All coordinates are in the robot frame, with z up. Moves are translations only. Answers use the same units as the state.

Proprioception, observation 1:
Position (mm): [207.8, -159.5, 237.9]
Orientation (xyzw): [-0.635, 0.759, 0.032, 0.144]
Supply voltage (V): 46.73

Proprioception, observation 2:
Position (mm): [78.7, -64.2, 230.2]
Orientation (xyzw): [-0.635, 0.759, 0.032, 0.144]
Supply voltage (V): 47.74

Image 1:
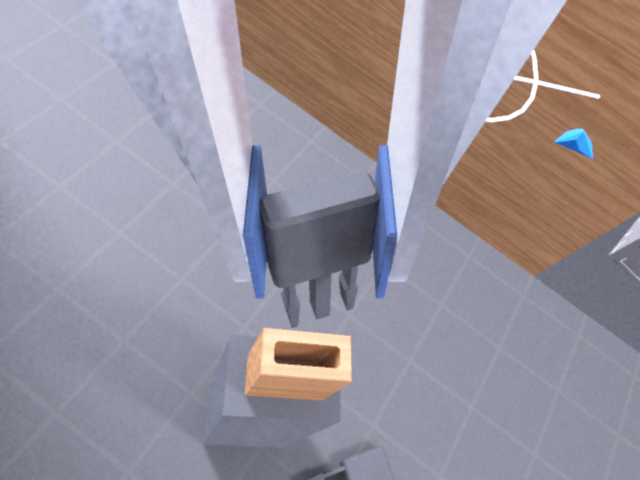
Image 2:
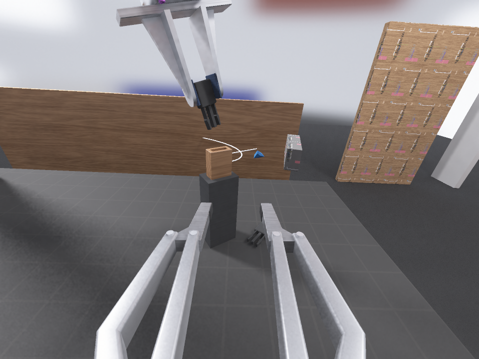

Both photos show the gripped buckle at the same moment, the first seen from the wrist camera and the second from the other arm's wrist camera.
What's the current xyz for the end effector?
[78.7, -64.2, 230.2]
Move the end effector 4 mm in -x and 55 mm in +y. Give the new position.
[74.7, -9.2, 230.2]
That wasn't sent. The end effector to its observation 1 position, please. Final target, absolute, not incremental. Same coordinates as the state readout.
[207.8, -159.5, 237.9]
